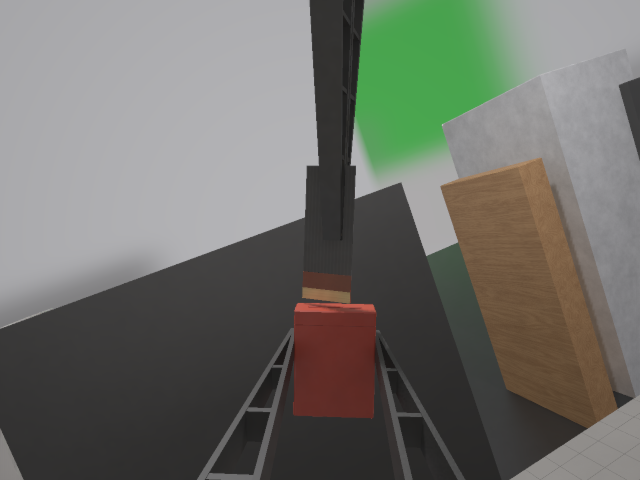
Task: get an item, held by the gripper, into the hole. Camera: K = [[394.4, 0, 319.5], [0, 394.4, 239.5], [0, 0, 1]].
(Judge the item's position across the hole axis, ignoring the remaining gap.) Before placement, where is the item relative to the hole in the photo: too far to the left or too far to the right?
It's too far to the left.
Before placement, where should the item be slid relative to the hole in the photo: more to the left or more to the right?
It should be slid more to the right.
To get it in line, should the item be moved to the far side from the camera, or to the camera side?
To the camera side, 2.4 mm.
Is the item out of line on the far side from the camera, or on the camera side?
On the far side from the camera, 2.4 mm.
